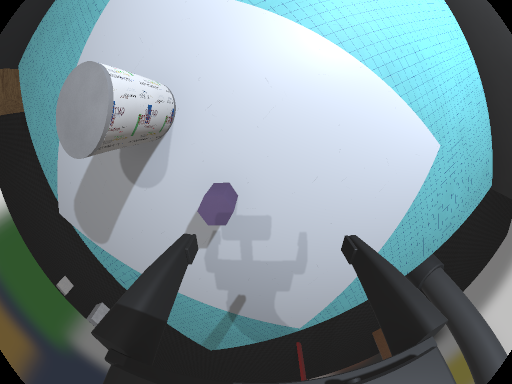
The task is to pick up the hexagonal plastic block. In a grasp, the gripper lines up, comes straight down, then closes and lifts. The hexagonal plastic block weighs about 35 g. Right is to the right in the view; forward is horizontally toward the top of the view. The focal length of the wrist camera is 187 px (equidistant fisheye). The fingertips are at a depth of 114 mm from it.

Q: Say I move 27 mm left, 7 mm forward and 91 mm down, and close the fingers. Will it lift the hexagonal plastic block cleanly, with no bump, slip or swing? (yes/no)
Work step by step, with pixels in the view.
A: Open fingertips: [197, 187] and [286, 189]
Their height above the table: 18 mm
Way in: clear.
The fingers overlap it by 24 mm from their tips.
They only catch its edge, so the first finger pushes it aside.
Answer: no

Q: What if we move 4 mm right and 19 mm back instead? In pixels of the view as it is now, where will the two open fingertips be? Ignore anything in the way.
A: [207, 264] and [341, 263]

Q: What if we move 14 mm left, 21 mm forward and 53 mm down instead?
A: [196, 185] and [307, 187]
